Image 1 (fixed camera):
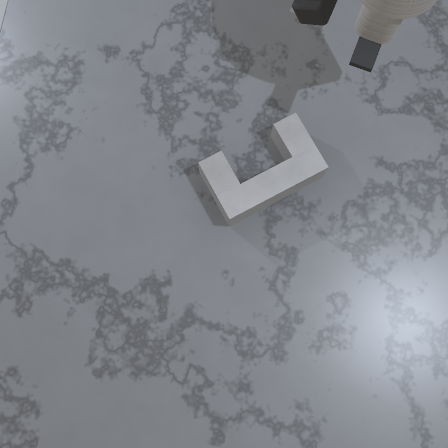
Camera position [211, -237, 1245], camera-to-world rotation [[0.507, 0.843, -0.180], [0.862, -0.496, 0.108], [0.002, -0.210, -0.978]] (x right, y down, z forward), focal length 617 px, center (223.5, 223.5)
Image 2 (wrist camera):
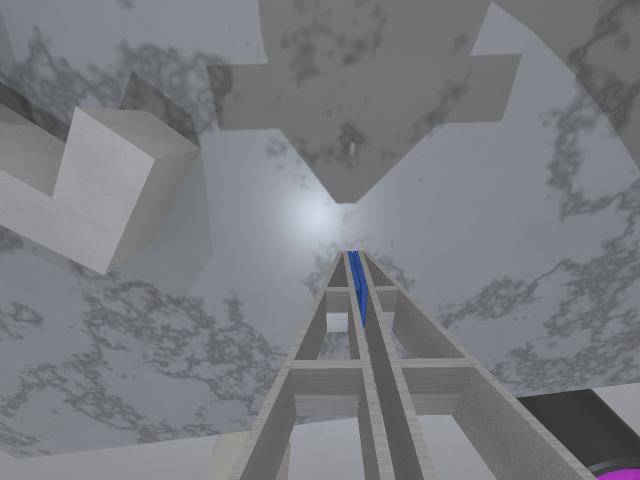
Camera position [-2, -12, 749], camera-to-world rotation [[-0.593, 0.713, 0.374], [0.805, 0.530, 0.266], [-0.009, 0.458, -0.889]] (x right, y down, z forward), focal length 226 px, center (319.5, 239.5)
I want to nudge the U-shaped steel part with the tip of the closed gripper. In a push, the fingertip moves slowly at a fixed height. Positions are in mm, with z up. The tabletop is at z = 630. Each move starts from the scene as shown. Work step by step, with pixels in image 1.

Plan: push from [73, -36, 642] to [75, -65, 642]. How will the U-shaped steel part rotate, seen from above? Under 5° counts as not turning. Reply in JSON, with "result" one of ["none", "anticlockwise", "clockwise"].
Center of mass: [265, 175]
Path: [323, 137] to [300, 152]
The line of the push goes through the center of mass.
That leaves almost no lever to turn it.
Answer: {"result": "none"}

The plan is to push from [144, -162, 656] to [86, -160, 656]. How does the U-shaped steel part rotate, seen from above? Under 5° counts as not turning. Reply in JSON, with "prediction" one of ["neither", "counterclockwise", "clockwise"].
Center of mass: [265, 175]
Path: [254, 254] to [226, 203]
Looking along the push, its line passes 50 mm left of the center of mass.
Pushing on the left turns it clockwise.
Answer: {"prediction": "clockwise"}

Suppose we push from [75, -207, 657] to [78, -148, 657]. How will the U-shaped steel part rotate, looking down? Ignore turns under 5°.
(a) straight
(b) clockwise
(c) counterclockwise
Center of mass: [265, 175]
Path: [178, 218] to [232, 190]
The line of the push goes through the center of mass.
That leaves almost no lever to turn it.
Answer: a
